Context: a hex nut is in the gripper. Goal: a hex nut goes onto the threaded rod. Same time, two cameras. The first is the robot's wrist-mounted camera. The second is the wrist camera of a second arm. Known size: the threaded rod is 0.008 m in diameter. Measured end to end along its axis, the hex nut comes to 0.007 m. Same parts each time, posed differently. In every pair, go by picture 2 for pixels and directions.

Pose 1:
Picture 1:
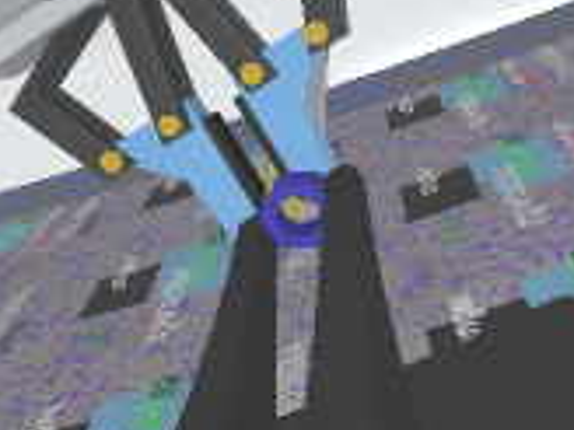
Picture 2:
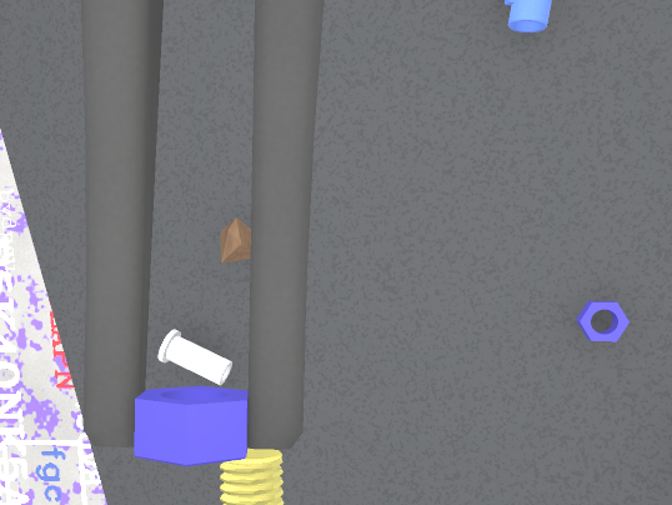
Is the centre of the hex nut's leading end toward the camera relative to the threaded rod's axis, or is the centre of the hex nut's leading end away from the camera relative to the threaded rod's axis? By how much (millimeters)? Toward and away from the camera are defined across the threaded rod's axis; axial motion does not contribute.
toward, 2 mm
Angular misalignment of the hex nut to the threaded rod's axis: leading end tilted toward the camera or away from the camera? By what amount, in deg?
away, 2 deg
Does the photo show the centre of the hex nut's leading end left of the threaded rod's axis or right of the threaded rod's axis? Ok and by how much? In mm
left, 7 mm
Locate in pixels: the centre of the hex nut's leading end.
(194, 451)
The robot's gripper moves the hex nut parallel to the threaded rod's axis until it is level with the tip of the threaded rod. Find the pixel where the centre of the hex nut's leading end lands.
(194, 458)

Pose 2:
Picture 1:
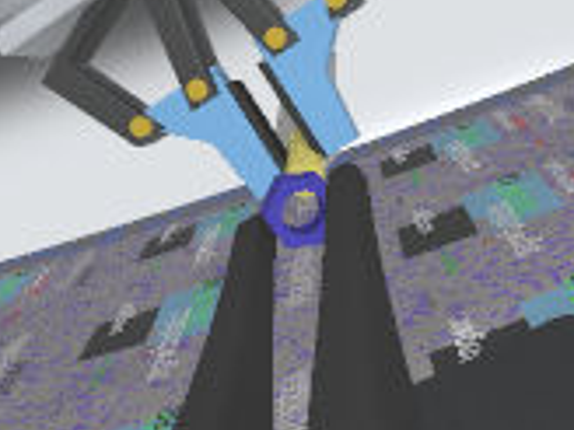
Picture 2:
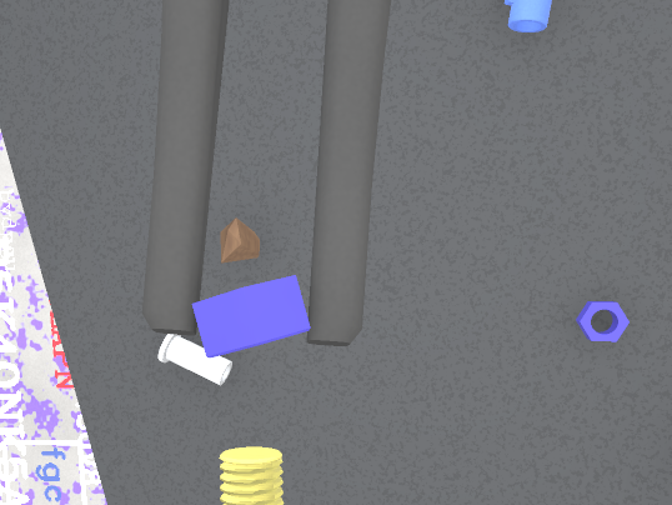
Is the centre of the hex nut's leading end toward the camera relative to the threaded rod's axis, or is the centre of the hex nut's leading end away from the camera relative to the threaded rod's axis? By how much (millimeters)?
0 mm
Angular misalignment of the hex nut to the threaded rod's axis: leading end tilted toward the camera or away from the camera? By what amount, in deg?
toward, 1 deg
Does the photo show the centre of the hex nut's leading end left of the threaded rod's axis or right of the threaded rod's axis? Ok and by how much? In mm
right, 1 mm
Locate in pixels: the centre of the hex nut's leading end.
(260, 343)
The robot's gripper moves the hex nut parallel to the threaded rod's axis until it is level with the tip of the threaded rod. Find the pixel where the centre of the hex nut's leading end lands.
(262, 452)
